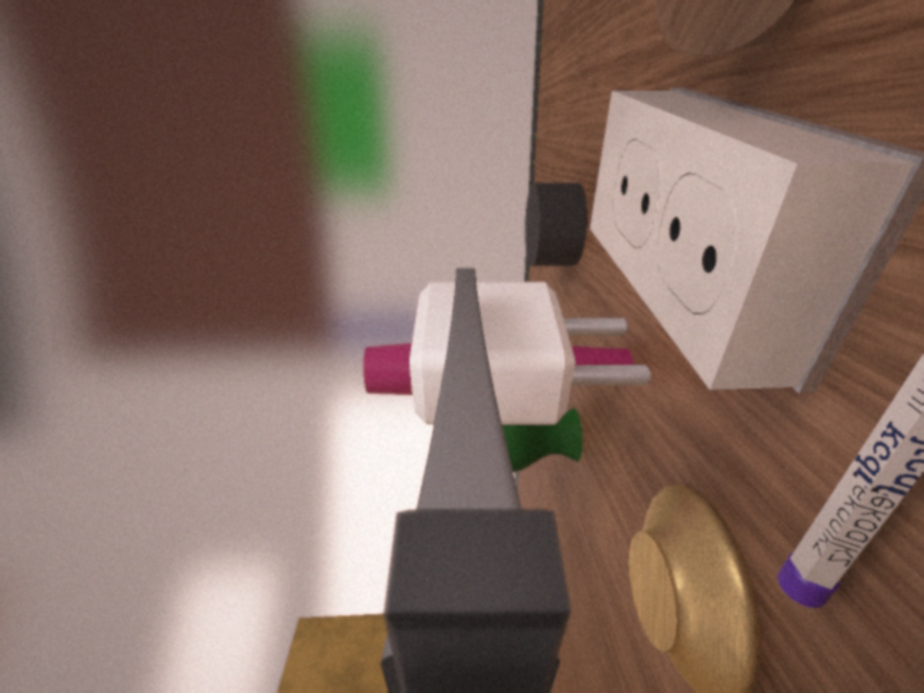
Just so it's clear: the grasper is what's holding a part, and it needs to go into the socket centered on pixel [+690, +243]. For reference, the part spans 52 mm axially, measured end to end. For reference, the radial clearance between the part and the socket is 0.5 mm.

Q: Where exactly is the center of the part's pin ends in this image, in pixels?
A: (635,349)

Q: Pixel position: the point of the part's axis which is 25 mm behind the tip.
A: (530,349)

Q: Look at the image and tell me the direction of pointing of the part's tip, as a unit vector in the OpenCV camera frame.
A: [1.00, 0.00, 0.00]

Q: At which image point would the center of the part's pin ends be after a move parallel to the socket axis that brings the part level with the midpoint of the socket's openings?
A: (698,347)

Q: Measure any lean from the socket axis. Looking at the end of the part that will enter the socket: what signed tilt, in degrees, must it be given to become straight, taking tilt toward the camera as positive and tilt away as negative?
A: -3°

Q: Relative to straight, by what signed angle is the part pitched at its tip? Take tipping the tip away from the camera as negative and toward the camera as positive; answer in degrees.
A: +3°

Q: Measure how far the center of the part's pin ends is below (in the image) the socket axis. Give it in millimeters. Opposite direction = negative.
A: 25.0

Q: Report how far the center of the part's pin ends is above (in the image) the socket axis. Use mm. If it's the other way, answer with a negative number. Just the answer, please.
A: -25.0

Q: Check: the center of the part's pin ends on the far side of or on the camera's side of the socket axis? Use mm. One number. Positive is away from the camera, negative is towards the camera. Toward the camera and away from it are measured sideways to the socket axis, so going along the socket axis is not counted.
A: -5.1

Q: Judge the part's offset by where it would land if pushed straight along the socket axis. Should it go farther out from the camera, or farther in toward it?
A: Farther out from the camera, 5.1 mm.

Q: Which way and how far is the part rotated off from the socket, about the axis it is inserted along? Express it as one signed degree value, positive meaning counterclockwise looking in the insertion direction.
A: -3°

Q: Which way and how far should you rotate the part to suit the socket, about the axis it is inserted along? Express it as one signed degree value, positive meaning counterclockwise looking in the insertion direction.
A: +3°
